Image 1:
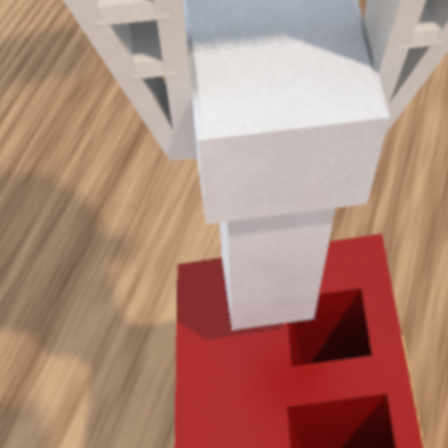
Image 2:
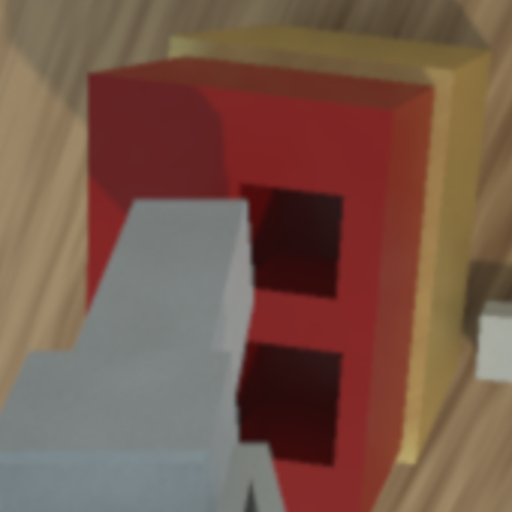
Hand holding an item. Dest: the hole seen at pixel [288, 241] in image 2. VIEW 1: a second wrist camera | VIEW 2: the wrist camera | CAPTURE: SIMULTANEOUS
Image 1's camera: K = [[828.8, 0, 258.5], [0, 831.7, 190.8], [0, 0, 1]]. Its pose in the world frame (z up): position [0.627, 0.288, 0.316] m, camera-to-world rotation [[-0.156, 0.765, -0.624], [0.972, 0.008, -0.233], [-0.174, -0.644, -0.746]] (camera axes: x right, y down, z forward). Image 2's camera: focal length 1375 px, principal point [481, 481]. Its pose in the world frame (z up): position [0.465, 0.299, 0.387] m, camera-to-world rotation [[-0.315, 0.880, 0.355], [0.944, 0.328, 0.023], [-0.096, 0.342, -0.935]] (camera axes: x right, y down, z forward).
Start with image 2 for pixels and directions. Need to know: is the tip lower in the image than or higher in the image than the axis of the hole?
higher

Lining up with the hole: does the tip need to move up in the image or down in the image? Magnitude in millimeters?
down, 1.7 mm

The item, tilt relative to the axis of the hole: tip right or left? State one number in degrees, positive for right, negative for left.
-8

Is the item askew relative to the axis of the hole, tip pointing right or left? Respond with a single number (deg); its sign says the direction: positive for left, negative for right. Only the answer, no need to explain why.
8

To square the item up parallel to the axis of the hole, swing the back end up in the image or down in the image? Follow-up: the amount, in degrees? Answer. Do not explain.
up, 13°

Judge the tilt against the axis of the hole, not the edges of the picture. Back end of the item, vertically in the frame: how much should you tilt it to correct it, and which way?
13°, up

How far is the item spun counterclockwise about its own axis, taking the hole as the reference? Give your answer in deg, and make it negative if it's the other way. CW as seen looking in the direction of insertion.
4

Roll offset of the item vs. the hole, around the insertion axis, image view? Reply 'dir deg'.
ccw 4
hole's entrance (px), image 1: [327, 326]
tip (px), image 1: [266, 286]
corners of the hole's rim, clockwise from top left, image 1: [285, 298], [361, 287], [372, 355], [291, 366]
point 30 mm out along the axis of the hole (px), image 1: [311, 251]
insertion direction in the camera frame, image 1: [0.17, 0.64, 0.75]
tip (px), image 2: [195, 251]
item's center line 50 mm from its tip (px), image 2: [151, 402]
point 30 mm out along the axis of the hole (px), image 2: [245, 275]
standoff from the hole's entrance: 19.3 mm
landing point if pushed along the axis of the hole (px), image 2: [226, 231]
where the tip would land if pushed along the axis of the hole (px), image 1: [280, 331]

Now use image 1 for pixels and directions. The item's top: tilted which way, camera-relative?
Toward the camera.
